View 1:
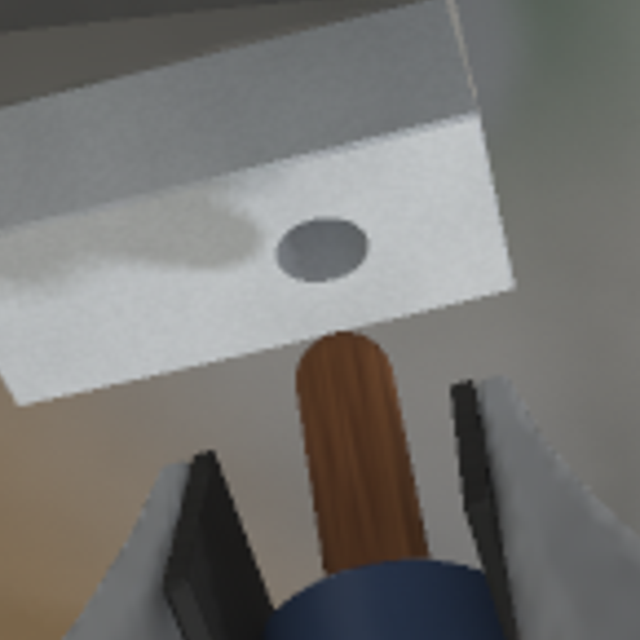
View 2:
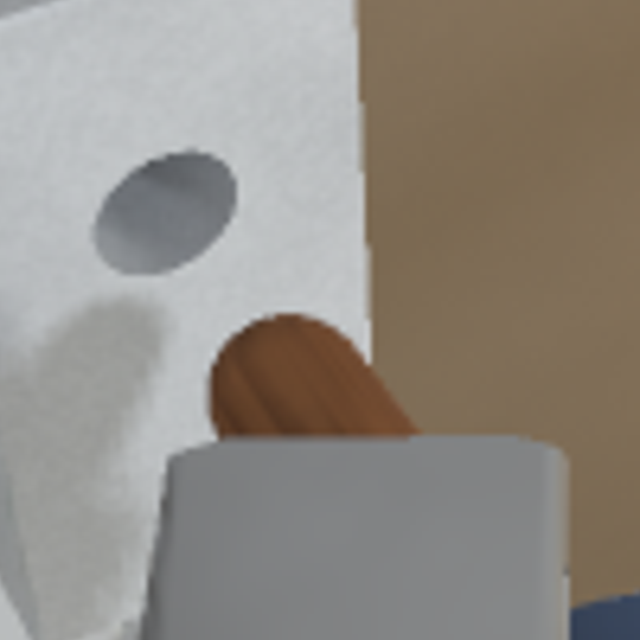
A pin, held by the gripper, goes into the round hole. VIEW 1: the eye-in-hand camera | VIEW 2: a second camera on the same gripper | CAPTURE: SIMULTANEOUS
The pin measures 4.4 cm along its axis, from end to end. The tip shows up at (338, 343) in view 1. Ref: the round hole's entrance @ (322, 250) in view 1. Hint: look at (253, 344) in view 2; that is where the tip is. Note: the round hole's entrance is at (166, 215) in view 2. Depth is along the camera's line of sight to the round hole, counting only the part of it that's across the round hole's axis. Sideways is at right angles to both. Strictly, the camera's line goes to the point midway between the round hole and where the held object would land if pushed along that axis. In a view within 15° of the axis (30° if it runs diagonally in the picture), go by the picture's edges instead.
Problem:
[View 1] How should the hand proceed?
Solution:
It's lined up and straight, so slide it straight in.
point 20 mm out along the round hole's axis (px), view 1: (351, 416)
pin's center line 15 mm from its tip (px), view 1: (361, 477)
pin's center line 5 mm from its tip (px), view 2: (295, 404)
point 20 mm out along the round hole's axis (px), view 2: (326, 445)
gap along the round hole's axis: 12 mm
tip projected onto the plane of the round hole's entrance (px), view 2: (165, 215)
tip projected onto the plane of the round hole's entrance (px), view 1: (322, 250)
